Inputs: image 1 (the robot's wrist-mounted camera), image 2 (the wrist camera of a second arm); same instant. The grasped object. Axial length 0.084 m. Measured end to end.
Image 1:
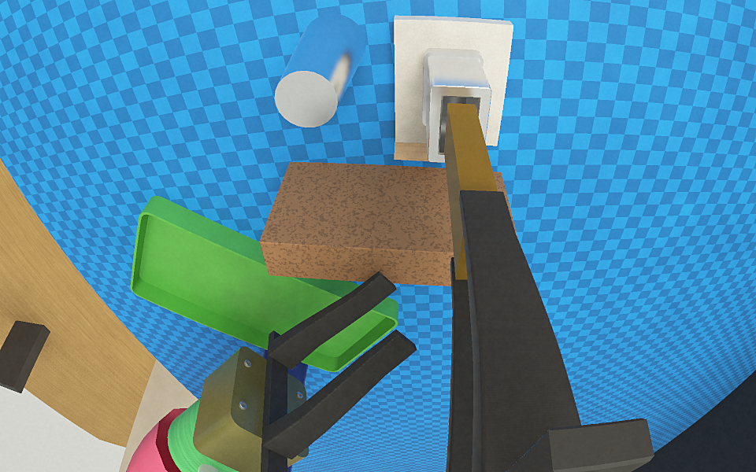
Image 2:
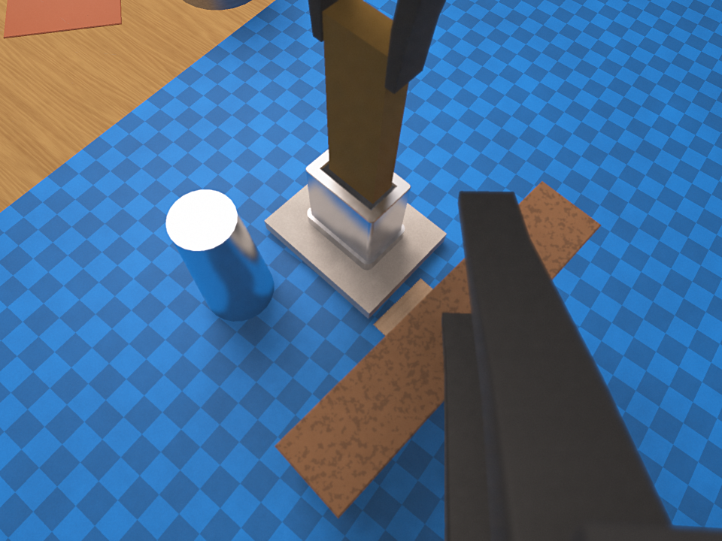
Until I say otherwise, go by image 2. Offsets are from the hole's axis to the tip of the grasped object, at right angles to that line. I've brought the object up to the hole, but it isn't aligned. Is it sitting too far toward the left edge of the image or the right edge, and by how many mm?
The right edge, 1.0 mm
